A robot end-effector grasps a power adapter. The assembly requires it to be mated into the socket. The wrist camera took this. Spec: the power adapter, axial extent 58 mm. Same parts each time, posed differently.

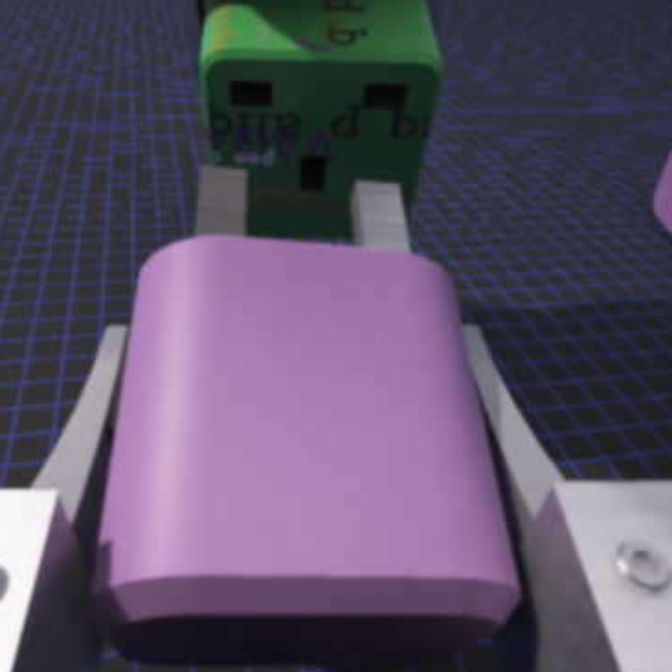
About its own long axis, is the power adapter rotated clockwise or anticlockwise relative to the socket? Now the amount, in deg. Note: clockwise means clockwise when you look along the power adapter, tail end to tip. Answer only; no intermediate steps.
7° clockwise
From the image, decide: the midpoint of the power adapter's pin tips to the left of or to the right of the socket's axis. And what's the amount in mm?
4.6 mm left
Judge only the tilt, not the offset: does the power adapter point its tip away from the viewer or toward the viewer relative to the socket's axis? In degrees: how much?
0°
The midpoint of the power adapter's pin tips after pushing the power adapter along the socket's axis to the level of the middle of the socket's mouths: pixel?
(288, 142)
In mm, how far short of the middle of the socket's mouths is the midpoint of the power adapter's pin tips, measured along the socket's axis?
20.5 mm

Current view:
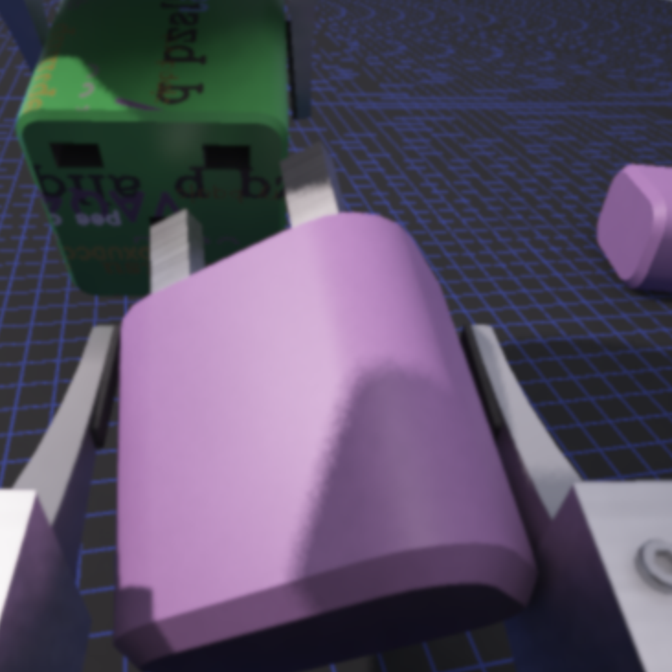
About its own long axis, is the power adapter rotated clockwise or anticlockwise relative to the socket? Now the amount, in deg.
30° anticlockwise
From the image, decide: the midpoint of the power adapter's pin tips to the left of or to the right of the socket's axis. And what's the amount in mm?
17.5 mm right
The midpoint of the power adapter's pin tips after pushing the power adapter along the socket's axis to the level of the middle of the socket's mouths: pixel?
(270, 201)
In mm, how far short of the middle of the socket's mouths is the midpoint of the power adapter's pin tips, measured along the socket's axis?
6.0 mm
